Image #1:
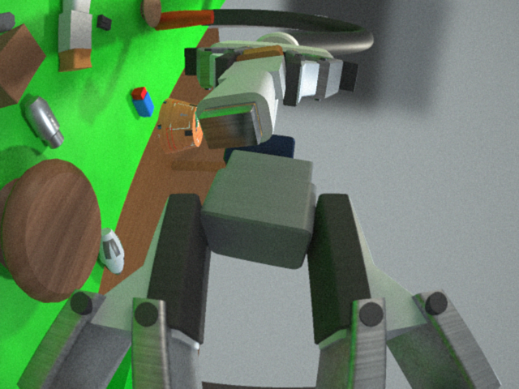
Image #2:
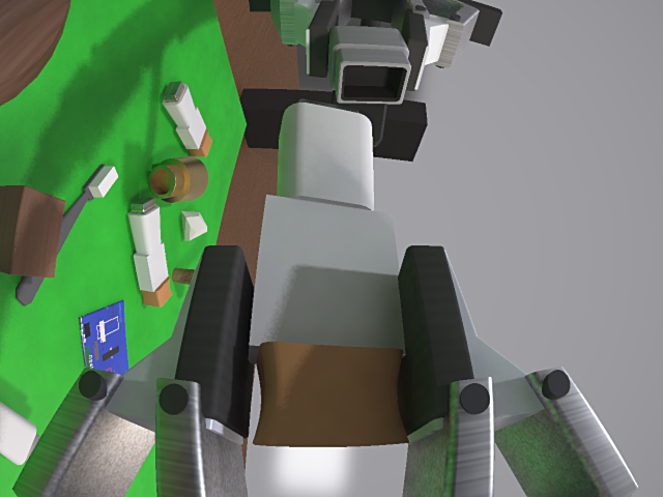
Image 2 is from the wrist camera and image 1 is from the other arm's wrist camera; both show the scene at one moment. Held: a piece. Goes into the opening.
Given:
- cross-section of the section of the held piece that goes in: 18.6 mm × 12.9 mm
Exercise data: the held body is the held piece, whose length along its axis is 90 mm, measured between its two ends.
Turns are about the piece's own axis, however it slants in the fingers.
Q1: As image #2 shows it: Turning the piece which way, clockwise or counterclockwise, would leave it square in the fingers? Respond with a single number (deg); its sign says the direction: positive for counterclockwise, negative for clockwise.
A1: 13
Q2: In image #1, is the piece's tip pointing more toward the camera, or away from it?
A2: toward
